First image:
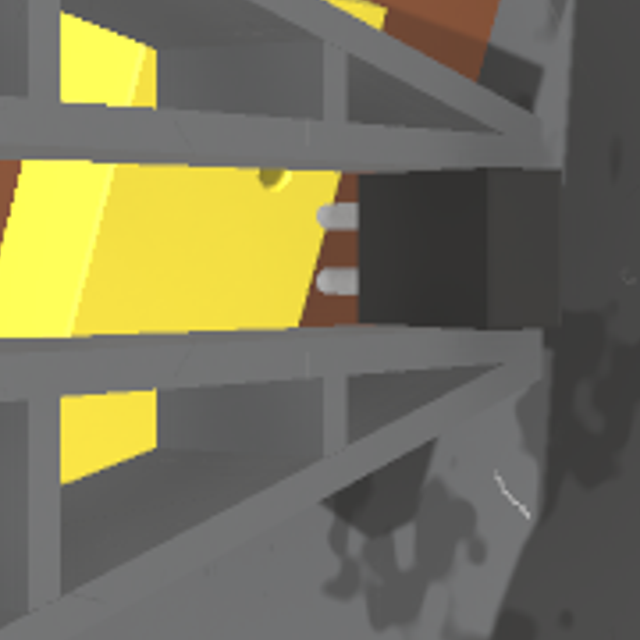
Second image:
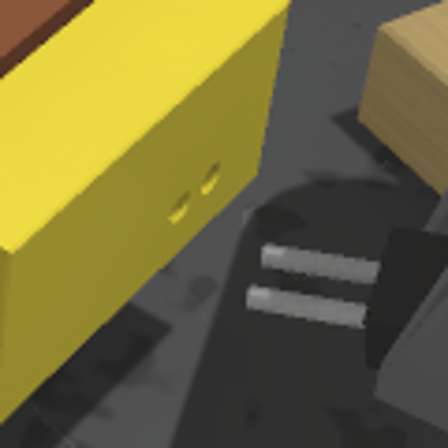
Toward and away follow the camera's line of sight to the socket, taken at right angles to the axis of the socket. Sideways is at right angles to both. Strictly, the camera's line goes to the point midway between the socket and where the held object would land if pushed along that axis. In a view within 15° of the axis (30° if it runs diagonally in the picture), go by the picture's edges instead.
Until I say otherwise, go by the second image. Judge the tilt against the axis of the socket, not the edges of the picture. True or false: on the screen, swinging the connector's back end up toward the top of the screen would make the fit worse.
True

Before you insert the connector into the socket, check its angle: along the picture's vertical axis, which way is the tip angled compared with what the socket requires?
Down

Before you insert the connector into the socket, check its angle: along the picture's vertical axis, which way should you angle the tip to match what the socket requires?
Up

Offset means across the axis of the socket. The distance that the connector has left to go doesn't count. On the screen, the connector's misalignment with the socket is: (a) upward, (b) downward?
(b) downward

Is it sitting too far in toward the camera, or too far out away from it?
Too far in toward the camera

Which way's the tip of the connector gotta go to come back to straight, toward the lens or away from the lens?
Away
